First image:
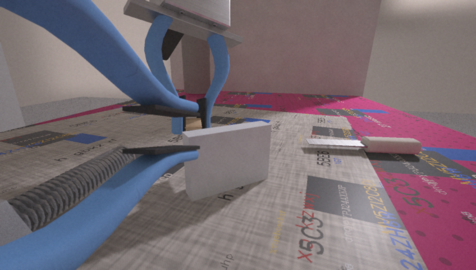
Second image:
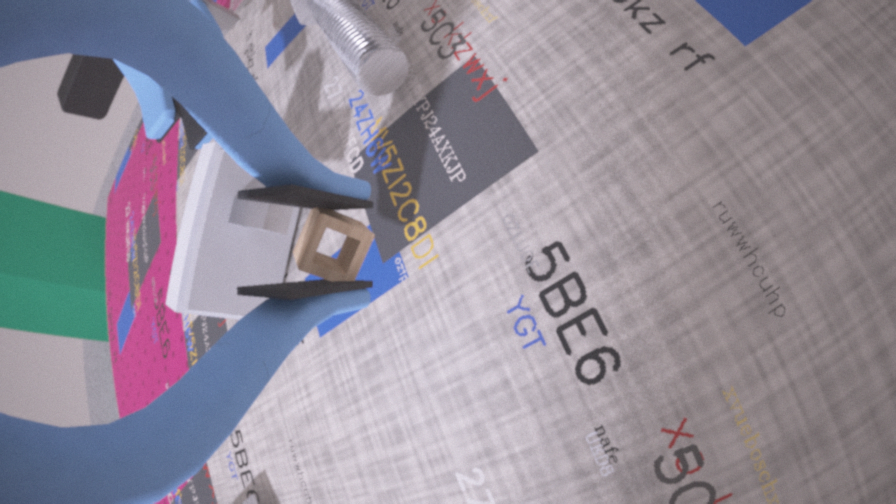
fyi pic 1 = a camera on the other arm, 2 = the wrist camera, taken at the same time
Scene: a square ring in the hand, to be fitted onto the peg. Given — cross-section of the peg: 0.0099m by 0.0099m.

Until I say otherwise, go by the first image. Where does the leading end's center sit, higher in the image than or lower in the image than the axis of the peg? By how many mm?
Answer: 4.3 mm lower

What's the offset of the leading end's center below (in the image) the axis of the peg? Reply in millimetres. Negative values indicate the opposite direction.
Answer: 4.3

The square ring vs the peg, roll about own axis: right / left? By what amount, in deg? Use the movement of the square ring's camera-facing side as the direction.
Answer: 3 degrees left

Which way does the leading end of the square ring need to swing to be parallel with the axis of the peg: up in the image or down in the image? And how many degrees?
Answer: 24 degrees up

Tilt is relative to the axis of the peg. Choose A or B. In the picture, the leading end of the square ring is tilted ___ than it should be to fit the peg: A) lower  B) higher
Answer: A

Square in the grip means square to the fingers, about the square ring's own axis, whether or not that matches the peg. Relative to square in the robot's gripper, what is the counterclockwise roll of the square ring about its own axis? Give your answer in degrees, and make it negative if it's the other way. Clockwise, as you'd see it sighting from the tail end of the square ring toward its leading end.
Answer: -20

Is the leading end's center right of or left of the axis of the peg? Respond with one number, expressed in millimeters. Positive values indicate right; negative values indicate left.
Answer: 3.1

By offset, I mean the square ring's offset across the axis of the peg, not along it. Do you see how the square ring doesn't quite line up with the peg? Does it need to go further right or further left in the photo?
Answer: It needs to go further left.

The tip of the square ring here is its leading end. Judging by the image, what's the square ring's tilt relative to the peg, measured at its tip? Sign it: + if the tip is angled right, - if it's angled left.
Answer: -16°

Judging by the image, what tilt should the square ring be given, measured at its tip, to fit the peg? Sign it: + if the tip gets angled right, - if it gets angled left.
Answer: 16°
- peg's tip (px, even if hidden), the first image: (198, 137)
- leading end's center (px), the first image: (193, 134)
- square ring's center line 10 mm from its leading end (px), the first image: (192, 127)
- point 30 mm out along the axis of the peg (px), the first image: (187, 128)
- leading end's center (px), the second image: (327, 237)
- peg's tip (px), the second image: (278, 217)
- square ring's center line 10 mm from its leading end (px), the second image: (333, 247)
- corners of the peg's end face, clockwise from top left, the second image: (270, 199), (293, 207), (286, 235), (262, 229)
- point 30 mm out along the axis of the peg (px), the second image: (335, 225)
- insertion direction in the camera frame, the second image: [-0.81, -0.13, 0.57]
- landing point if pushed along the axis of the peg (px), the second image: (286, 230)
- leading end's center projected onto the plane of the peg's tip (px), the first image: (202, 141)

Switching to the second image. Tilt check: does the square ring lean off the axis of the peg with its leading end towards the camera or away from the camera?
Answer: away

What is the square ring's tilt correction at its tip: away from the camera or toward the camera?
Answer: The tip needs 27° toward the camera.
